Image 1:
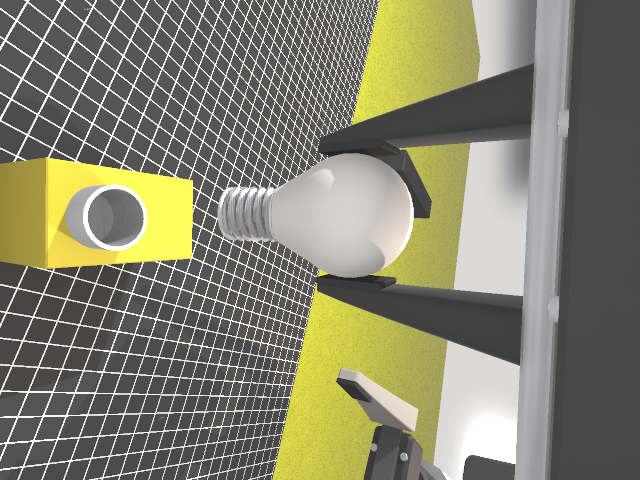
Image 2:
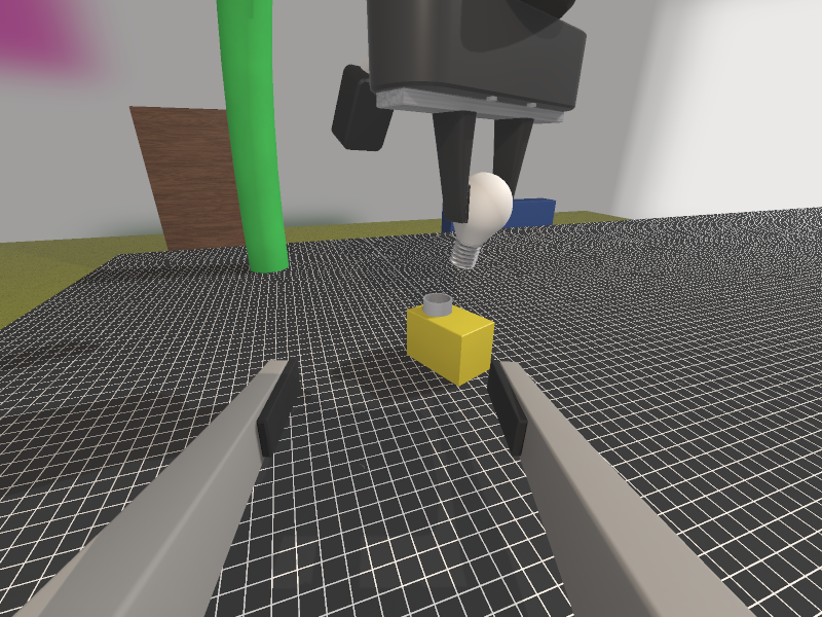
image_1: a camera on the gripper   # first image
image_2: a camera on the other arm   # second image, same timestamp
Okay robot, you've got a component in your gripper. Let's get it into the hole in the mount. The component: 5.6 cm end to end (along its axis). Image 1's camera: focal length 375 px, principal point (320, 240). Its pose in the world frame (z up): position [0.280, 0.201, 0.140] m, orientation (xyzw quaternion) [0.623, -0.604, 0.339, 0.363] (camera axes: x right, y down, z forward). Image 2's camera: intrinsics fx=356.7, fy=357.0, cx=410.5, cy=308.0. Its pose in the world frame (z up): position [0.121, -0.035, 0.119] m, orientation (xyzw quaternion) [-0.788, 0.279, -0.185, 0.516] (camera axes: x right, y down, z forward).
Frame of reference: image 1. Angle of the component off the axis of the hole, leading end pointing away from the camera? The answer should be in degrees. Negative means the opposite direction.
-17
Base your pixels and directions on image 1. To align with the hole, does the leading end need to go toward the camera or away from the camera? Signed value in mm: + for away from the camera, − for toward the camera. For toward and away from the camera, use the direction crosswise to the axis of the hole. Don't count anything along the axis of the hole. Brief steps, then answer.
Image 1: leading end at (229, 213), hole at (117, 217)
Image 2: leading end at (461, 262), hole at (437, 298)
Let g be the gap along the axis, d the offset away from image 1's camera, and s the offset downward in image 1
s ≈ -1.8 mm
In image 1 it looks 30.8 mm out along the axis: 0.52 g + 0.86 d + 0.01 s = 30.8
In image 2 it looks 23.1 mm out along the axis: 0.93 g - 0.25 d - 0.27 s = 23.1
Solving: g = 29.2 mm, d = 18.2 mm
Final answer: -18.2
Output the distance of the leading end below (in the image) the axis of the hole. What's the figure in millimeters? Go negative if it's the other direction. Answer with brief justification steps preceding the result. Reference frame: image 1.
Leading end at (229, 213), hole at (117, 217)
Gap along the axis ≈ 29.4 mm
Pushed straight in, it lands at (167, 213)
Its miss has a component of 5.4 px up in the image
Scale that way ≈ 3.03 px/mm
Offset = 5.4 / 3.03 = 1.8 mm
Final answer: -1.8
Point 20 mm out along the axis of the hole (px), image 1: (159, 218)
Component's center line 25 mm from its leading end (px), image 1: (307, 215)
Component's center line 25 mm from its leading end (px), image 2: (473, 226)
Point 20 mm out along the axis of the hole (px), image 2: (438, 270)
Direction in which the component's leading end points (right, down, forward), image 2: [-0.20, 0.78, 0.59]
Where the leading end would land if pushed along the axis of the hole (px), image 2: (459, 305)
